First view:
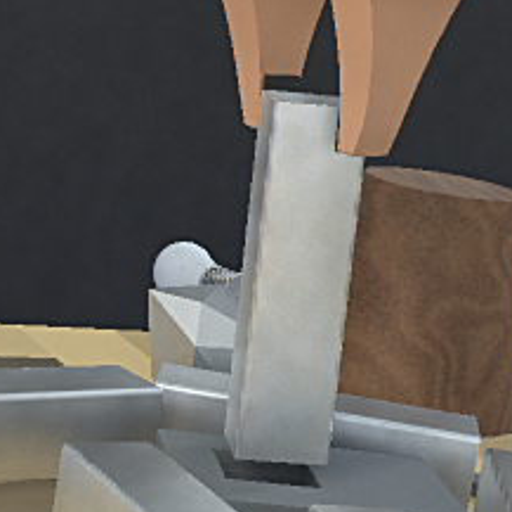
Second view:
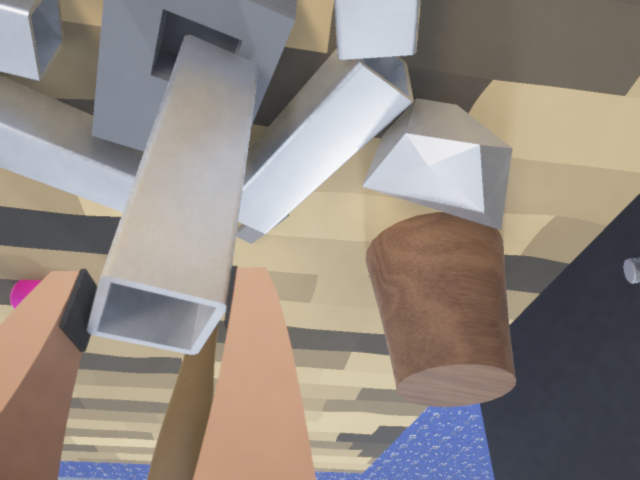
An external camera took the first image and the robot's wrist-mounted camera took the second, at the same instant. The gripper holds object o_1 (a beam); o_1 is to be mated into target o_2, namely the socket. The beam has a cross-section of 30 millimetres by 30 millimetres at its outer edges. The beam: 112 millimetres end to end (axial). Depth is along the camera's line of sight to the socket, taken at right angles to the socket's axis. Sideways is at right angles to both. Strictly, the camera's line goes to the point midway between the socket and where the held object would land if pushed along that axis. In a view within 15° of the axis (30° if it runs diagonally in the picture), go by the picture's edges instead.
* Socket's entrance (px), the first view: (265, 468)
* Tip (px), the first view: (275, 447)
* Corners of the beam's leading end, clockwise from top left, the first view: (223, 430), (313, 437), (329, 465), (234, 459)
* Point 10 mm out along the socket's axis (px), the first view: (270, 437)
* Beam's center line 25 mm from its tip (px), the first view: (284, 371)
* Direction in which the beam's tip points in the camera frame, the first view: [-0.11, 0.98, 0.14]
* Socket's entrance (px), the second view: (195, 58)
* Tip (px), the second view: (212, 80)
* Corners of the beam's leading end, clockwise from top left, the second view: (185, 32), (260, 65), (236, 121), (167, 95)
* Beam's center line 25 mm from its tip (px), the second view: (203, 117)
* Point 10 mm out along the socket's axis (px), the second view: (190, 72)
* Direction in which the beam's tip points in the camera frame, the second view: [-0.01, -0.76, 0.65]
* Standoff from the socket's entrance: 4 mm
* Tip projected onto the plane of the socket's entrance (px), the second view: (214, 74)
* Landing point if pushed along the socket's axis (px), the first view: (273, 460)
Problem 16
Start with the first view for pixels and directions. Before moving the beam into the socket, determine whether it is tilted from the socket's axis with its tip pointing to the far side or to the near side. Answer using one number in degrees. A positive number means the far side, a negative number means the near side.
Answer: 1
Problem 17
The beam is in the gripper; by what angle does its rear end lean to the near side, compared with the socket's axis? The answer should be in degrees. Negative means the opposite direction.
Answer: 1
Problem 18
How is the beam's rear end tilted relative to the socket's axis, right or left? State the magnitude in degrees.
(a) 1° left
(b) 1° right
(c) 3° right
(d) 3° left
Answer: d
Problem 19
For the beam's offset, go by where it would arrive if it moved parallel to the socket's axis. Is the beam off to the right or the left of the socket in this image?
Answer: The right
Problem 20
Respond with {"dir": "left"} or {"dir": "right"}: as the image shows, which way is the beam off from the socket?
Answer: {"dir": "right"}
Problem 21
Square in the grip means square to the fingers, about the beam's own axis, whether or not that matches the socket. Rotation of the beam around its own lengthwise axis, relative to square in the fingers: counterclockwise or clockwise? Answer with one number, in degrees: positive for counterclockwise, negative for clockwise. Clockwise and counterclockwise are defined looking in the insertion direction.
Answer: -27
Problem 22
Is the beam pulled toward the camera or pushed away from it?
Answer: pushed
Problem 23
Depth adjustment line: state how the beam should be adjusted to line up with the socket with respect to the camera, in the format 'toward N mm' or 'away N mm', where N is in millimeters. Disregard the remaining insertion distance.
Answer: toward 10 mm
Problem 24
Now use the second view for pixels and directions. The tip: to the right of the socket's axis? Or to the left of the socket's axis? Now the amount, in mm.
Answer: 9 mm right
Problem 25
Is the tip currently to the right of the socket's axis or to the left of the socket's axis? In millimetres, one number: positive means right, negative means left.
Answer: 9
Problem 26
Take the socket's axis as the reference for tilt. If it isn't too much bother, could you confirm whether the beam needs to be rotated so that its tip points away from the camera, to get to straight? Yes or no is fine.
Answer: No
